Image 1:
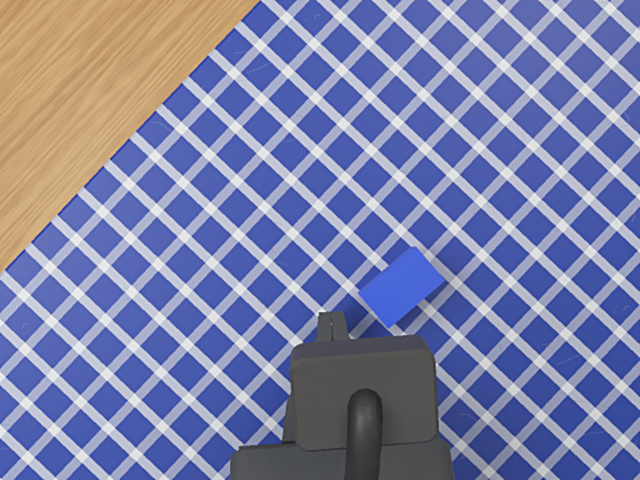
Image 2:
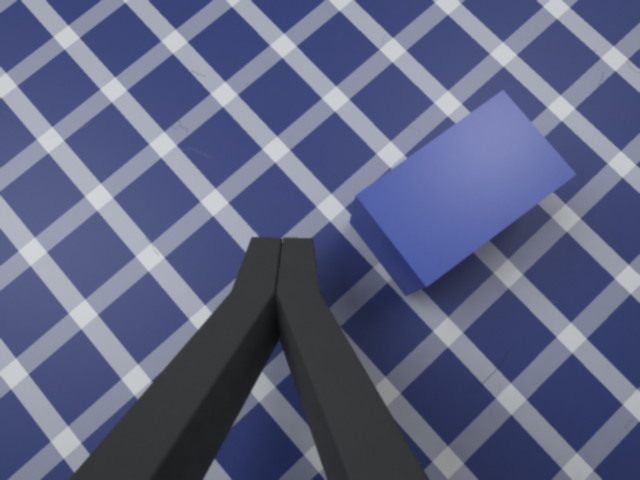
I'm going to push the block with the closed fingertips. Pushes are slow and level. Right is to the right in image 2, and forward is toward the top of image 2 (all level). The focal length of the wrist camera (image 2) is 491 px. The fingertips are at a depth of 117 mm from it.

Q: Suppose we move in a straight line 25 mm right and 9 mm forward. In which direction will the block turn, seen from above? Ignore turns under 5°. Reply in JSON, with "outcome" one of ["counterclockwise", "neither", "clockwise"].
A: {"outcome": "neither"}

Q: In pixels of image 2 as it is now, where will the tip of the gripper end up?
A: [385, 225]

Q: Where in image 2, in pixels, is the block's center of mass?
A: [450, 201]

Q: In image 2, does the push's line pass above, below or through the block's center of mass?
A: Through it

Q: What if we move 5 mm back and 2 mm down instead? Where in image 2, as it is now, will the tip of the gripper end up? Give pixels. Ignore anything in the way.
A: [283, 285]
